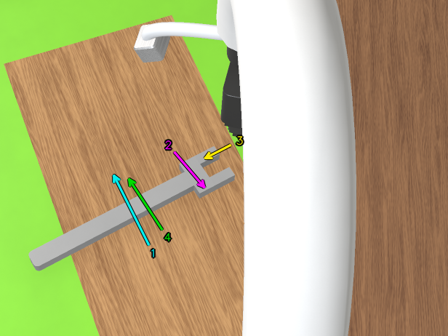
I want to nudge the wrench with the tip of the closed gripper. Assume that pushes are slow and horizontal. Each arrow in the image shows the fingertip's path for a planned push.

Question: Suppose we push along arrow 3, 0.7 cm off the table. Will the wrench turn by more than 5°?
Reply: No
